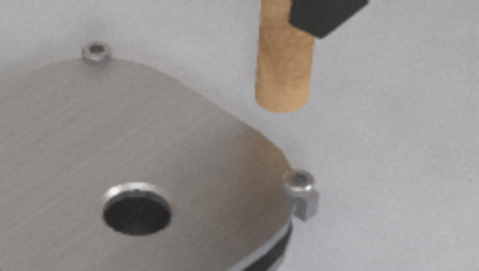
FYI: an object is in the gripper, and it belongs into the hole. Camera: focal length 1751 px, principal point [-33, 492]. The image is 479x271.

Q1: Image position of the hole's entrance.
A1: [137, 208]

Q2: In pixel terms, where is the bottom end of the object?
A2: [281, 95]

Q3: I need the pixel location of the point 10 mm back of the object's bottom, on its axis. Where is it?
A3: [285, 48]

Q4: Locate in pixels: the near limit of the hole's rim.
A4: [134, 232]

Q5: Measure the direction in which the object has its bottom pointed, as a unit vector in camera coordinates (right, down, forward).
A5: [0.08, 0.60, 0.80]

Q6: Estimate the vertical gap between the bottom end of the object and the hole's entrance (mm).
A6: 0.3

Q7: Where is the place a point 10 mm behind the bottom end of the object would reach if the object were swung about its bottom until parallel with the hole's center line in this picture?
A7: [287, 47]

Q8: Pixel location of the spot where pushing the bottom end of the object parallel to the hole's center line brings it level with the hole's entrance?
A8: [281, 96]

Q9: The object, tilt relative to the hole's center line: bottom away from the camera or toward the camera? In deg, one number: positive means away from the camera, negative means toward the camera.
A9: 2

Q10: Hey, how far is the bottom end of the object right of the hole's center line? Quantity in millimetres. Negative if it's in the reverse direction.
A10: 22.1

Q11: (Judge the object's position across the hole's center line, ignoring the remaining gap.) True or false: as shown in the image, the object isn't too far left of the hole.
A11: True

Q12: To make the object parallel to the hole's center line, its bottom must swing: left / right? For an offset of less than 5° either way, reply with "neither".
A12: neither

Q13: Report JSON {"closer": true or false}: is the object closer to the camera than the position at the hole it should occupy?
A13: {"closer": false}

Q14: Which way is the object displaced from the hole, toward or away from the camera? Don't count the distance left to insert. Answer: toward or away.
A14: away
